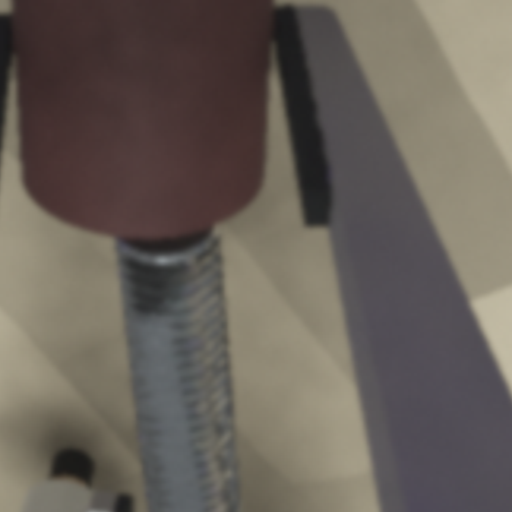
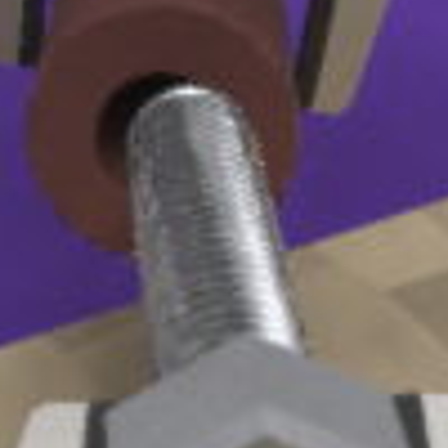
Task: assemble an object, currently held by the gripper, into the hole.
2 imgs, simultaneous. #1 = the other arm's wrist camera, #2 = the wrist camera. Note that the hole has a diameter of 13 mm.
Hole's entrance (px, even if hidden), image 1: x=143, y=170
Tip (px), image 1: x=165, y=223
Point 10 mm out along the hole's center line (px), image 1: x=143, y=247
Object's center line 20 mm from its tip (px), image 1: x=179, y=363
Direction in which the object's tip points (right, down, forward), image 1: [-0.09, -0.87, -0.49]
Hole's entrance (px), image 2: x=162, y=138
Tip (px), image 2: x=190, y=145
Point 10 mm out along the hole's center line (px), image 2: x=160, y=179
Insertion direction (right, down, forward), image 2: [-0.03, -0.56, 0.83]
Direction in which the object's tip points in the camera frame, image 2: [-0.11, -0.59, 0.80]
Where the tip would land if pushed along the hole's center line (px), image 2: x=191, y=123
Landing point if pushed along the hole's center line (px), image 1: x=166, y=179
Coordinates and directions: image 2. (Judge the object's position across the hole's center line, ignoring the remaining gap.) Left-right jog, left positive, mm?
3 mm
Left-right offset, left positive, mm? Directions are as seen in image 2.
-3 mm
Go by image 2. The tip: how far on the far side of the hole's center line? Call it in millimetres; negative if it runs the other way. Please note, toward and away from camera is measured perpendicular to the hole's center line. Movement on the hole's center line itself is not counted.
-2
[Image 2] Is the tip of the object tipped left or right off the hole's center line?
Left
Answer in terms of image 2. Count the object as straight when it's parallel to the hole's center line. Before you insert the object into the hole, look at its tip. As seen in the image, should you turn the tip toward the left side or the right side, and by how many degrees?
The right side, 5 degrees
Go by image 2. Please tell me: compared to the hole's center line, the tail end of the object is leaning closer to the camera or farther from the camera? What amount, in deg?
2° farther
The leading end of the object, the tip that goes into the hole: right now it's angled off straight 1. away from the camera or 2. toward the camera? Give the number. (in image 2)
2
